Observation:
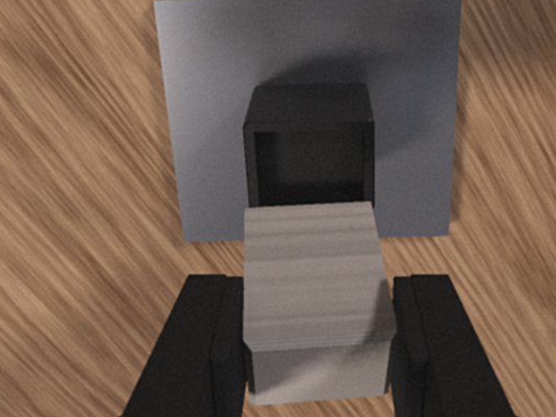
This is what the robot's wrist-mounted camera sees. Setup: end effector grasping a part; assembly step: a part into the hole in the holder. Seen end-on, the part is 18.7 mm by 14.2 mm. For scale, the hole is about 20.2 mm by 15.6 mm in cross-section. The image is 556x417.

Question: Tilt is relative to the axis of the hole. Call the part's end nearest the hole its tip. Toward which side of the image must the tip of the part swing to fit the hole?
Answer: Right

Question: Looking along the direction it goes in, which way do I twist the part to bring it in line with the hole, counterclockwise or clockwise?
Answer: Twist it 2° counterclockwise.

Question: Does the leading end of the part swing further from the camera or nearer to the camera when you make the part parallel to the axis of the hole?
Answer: Further

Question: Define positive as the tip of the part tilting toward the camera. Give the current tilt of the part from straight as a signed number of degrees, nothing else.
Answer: 14

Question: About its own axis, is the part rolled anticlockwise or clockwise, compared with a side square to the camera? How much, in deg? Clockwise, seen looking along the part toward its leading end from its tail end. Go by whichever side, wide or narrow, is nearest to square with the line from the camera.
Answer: Clockwise, 4 degrees
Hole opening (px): (310, 168)
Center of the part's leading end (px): (307, 232)
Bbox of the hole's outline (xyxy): [253, 129, 364, 206]
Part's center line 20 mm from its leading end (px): (318, 348)
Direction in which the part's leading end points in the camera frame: [-0.09, -0.59, 0.81]
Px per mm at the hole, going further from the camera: 4.8
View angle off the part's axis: 48 degrees
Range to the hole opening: 11.9 cm
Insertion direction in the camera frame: [0.01, -0.37, 0.93]
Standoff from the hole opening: 2.13 cm
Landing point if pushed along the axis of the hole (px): (310, 168)
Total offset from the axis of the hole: 0.01 cm
